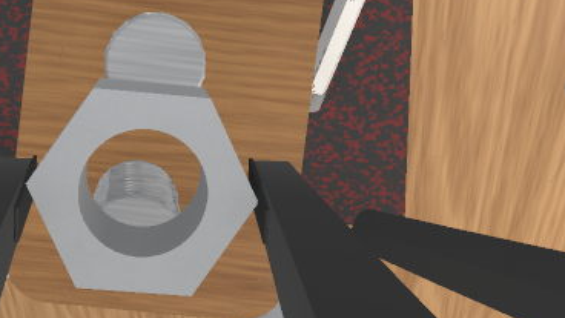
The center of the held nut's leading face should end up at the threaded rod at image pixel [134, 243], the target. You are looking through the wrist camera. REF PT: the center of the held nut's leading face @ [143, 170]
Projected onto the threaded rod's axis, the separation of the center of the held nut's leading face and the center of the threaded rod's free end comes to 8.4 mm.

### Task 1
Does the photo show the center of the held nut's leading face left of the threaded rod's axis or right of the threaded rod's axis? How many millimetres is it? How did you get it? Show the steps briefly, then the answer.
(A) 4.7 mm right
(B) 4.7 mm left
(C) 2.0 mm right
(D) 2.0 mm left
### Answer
Leading end at [143, 170], threaded rod at [134, 243]
Gap along the axis ≈ 8.4 mm
Pushed straight on, it lands at [143, 161]
Its miss has a component of 10.2 px right
Scale that way ≈ 5.23 px/mm
Offset = 10.2 / 5.23 = 2.0 mm
Answer: C

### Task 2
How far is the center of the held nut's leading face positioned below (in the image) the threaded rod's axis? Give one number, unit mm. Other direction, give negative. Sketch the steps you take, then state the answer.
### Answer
Leading end at [143, 170], threaded rod at [134, 243]
Gap along the axis ≈ 8.4 mm
Pushed straight on, it lands at [143, 161]
Its miss has a component of 82.3 px up in the image
Scale that way ≈ 5.15 px/mm
Offset = 82.3 / 5.15 = 16.0 mm
Answer: -16.0

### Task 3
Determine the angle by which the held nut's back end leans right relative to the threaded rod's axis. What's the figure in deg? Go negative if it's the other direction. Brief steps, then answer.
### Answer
Leading end at [143, 170]
10 mm back along its center line: [143, 183]
If it were straight, that would be at [143, 183]
The difference has a component of 0.0 px right
At about 5.98 px/mm, that's 0.0 / 5.98 = 0.0 mm
Its back end leans asin(0.0 / 10) = 0° that way
Answer: 0

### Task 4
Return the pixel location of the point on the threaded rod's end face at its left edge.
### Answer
[86, 244]

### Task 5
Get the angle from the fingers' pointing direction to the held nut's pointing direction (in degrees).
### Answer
11

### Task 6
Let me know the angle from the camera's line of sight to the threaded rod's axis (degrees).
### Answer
17

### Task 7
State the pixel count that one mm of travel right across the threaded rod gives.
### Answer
5.2

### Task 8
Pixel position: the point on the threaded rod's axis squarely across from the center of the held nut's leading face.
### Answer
[133, 257]
